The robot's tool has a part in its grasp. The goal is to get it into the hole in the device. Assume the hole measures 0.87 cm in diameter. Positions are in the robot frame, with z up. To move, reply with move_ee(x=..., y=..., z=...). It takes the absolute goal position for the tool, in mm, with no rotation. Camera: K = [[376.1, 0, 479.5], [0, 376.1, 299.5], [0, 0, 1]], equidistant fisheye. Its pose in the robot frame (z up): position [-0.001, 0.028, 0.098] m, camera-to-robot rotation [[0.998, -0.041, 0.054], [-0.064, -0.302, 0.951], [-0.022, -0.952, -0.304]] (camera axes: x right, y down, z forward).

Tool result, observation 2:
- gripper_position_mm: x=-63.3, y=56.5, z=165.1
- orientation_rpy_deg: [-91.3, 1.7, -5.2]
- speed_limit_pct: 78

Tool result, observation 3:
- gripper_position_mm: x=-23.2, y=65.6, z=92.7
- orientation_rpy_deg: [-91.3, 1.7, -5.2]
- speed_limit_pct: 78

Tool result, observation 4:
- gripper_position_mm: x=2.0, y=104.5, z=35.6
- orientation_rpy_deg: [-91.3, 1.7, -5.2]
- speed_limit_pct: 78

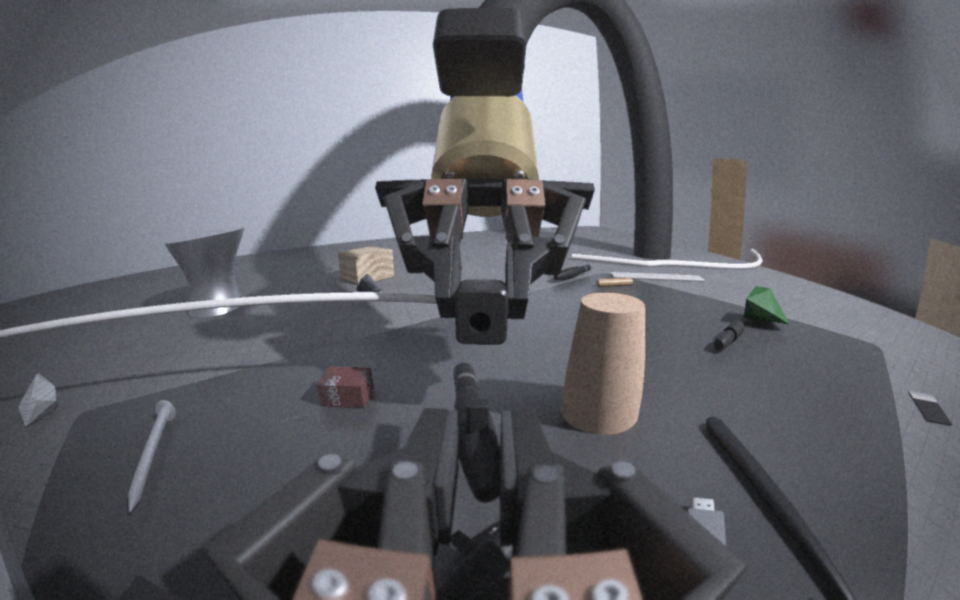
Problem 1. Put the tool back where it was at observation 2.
move_ee(x=-63.3, y=56.5, z=165.1)
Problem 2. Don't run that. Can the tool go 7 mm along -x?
move_ee(x=-5.0, y=104.5, z=35.6)
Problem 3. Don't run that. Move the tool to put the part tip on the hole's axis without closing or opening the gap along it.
move_ee(x=7.8, y=104.4, z=48.7)
